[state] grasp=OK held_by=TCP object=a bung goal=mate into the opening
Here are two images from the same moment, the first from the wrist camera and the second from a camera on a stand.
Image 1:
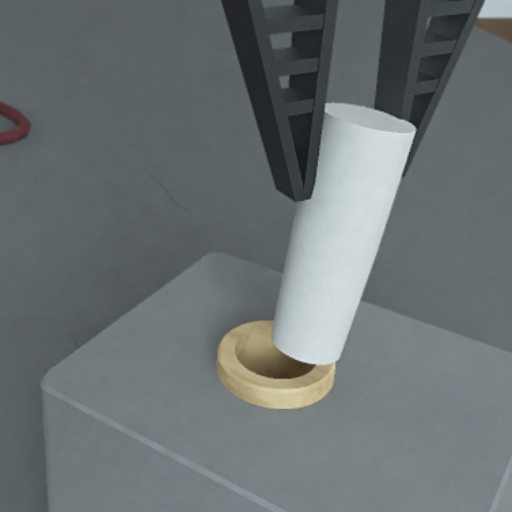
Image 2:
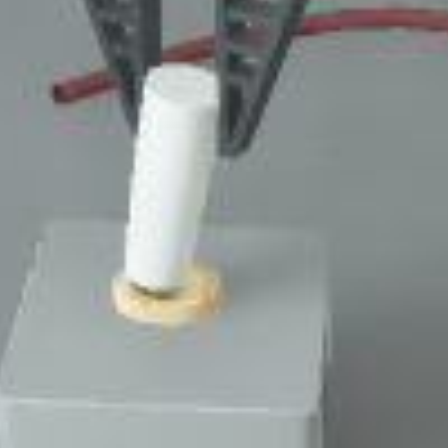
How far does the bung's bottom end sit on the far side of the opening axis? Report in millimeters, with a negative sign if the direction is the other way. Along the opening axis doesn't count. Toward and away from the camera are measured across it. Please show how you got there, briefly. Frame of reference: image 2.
Image 2: leading end at (156, 271), opening at (167, 281)
Image 1: leading end at (305, 343), opening at (276, 352)
Let g be the gap along the axis, d the offset away from image 2's camera, and s the offset to the right in image 2
s ≈ -1.7 mm
In image 2 it looks 1.6 mm out along the axis: 0.88 g + 0.47 d = 1.6
In image 1 it looks 3.9 mm across the axis (right is positive): -0.94 d + 0.33 s = 3.9
Solving: g = 4.4 mm, d = -4.7 mm
Answer: -4.7
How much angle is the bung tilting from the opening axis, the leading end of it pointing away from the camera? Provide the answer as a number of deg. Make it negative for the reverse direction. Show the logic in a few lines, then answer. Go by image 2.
If it were straight, the bung would be seen about 62° from end-on
It's seen about 56° from end-on
Its upper end leans 62 - 56 = 6° toward the camera, so its leading end points away from the camera
Answer: 6
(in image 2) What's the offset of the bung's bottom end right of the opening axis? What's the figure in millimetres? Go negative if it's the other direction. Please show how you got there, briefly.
Leading end at (156, 271), opening at (167, 281)
Gap along the axis ≈ 4.3 mm
Pushed straight in, it lands at (156, 295)
Its miss has a component of 10.9 px left
Scale that way ≈ 6.35 px/mm
Offset = 10.9 / 6.35 = 1.7 mm
Answer: -1.7
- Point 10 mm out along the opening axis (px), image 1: (281, 293)
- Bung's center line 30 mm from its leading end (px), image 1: (361, 141)
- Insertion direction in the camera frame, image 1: [-0.02, 0.92, 0.39]
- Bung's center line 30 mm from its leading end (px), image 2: (183, 104)
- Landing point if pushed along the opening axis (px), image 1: (303, 369)
